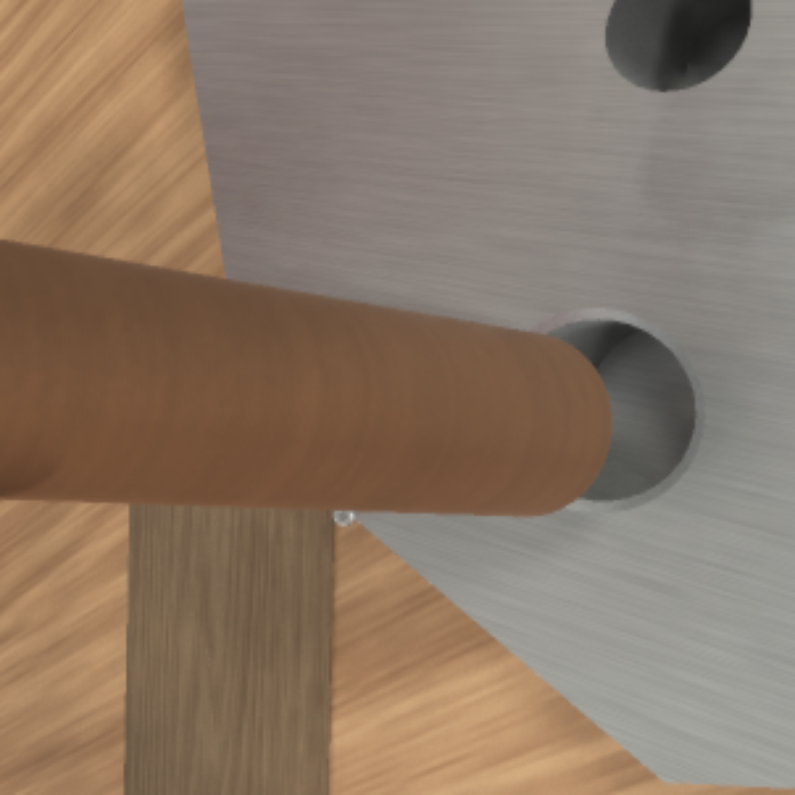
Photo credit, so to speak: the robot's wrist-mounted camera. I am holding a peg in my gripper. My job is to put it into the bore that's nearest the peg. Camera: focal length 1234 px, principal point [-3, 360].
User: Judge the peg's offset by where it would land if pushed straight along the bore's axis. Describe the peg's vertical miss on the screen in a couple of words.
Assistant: Too far down

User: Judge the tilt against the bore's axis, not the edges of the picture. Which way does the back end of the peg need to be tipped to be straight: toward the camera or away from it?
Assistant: The back end needs to be tipped toward the camera.

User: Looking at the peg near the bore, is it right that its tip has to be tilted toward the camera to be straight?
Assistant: No

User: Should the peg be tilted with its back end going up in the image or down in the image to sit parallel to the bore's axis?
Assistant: Down
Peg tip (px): [522, 424]
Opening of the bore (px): [591, 410]
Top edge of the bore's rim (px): [580, 319]
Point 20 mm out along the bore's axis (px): [547, 413]
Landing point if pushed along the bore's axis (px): [592, 418]
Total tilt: 11.7°
